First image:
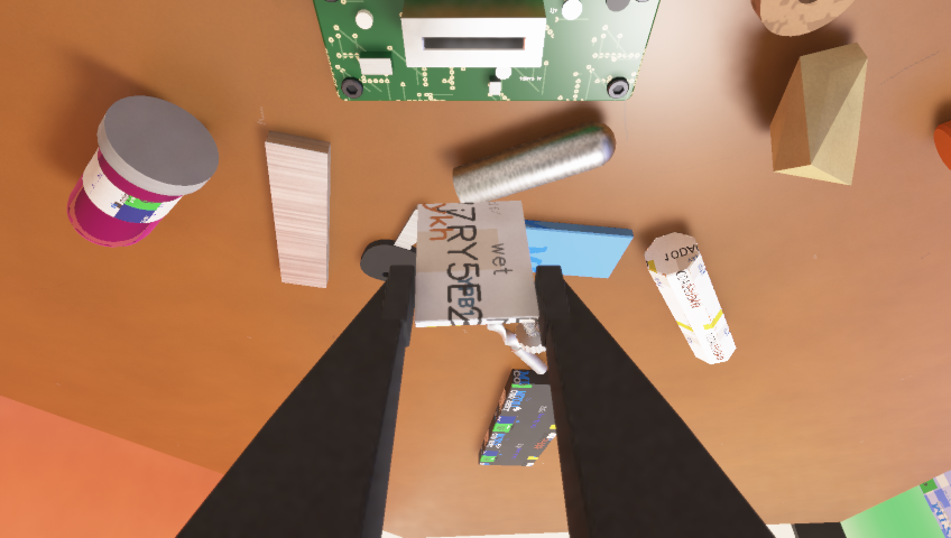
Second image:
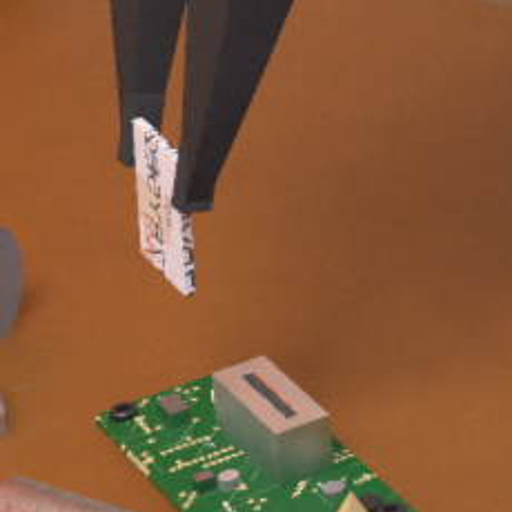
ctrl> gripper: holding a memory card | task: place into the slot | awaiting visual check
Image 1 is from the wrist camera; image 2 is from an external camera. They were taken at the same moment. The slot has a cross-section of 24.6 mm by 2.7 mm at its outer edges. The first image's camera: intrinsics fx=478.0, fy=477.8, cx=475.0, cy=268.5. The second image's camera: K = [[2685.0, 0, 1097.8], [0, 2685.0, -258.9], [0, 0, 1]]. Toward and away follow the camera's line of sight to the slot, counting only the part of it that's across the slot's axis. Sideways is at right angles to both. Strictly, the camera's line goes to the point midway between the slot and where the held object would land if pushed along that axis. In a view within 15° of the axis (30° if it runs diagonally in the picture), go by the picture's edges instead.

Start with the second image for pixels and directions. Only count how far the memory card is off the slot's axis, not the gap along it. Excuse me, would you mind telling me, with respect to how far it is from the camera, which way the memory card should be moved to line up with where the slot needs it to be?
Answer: Farther from the camera
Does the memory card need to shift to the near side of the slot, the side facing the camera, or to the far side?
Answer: far
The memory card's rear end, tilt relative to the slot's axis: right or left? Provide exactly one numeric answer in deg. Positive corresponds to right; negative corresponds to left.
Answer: 2
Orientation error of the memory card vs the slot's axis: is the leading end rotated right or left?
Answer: left
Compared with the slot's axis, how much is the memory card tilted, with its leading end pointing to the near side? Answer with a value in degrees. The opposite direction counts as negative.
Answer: -2
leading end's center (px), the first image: (469, 205)
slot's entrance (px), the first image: (473, 43)
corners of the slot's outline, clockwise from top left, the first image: (423, 38), (524, 38), (523, 49), (424, 49)
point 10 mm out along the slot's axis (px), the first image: (473, 66)
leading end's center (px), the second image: (167, 273)
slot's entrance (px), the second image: (269, 393)
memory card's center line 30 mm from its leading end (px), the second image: (160, 147)
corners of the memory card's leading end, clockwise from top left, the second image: (141, 252), (150, 249), (195, 294), (185, 297)
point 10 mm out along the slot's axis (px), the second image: (265, 353)
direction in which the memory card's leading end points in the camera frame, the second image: [-0.05, 0.95, 0.31]
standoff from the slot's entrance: 36.1 mm
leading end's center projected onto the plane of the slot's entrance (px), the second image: (184, 421)
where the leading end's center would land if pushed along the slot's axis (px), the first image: (470, 110)
